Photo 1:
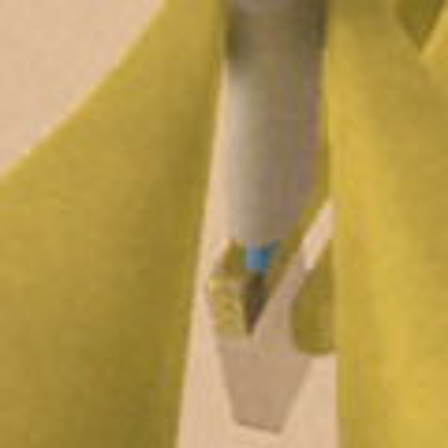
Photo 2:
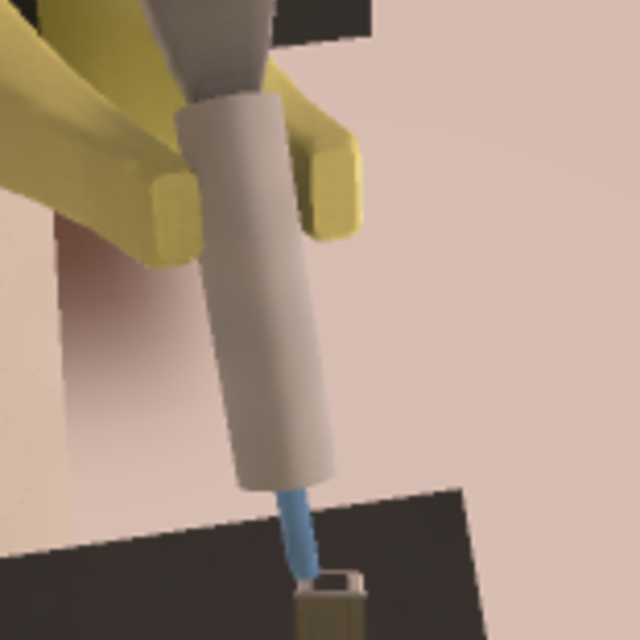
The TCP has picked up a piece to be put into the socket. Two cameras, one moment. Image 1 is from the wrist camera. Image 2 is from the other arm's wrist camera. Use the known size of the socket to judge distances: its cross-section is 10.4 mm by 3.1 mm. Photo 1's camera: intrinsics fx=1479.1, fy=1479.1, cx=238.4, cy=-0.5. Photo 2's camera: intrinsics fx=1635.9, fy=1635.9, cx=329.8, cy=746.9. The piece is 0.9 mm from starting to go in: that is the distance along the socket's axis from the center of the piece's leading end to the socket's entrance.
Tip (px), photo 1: (267, 242)
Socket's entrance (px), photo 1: (250, 241)
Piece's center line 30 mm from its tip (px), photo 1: (277, 18)
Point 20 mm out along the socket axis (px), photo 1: (222, 99)
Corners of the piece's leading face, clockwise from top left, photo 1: (269, 211), (287, 215), (264, 274), (245, 270)
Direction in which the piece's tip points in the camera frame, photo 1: [-0.02, 0.79, 0.61]
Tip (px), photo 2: (303, 569)
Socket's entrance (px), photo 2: (330, 581)
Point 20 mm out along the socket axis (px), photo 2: (330, 337)
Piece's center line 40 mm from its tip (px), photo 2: (219, 66)
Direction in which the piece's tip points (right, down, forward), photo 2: [0.16, 0.95, 0.29]
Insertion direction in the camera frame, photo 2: [0.00, 0.97, 0.25]
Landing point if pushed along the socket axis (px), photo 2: (303, 581)
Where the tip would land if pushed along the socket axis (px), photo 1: (268, 248)
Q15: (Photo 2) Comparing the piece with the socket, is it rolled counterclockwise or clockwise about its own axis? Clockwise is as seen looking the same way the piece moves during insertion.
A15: Counterclockwise
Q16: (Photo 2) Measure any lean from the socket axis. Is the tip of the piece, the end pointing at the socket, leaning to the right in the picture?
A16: Yes
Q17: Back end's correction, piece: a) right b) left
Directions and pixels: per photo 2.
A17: a
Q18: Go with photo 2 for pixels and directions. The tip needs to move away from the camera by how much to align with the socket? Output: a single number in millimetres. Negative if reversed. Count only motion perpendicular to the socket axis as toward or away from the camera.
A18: -0.5
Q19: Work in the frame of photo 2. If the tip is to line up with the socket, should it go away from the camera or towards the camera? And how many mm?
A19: Towards, 0.5 mm
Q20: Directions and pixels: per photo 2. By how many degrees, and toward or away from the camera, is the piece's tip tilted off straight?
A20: 2.3 degrees, away from the camera.
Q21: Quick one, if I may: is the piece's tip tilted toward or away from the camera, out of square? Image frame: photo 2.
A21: Away
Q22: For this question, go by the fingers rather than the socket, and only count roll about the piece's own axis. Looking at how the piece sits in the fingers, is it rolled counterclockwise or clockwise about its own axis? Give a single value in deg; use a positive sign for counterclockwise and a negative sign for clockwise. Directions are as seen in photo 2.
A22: -14.0
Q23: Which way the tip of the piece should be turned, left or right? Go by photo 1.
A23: It should be turned to the right.
